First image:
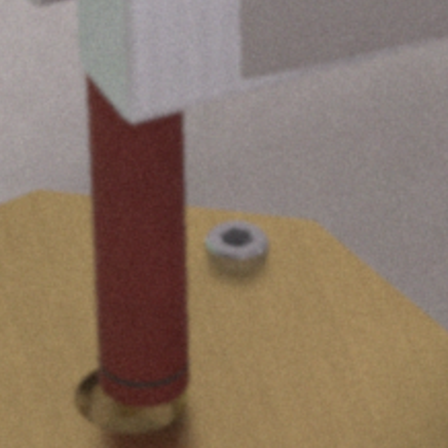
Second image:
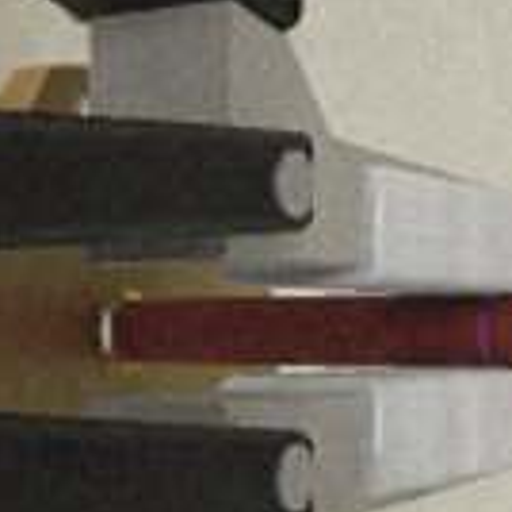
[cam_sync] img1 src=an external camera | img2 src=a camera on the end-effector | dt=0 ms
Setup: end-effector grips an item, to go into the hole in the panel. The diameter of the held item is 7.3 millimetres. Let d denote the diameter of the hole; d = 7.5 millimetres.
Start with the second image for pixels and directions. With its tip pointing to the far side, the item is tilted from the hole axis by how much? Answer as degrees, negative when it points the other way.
0
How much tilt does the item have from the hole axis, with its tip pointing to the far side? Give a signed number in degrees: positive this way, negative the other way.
0
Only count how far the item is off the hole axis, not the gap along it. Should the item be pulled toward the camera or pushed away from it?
pushed
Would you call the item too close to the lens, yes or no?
Yes
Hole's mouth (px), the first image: (131, 396)
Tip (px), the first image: (144, 379)
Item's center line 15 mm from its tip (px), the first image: (139, 231)
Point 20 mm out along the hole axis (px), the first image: (124, 197)
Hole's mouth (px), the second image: (126, 331)
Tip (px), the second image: (130, 331)
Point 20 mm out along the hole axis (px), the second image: (276, 331)
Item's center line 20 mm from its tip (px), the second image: (281, 331)
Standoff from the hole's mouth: 1.4 mm
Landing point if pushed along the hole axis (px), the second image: (120, 331)
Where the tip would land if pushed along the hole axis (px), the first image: (144, 392)
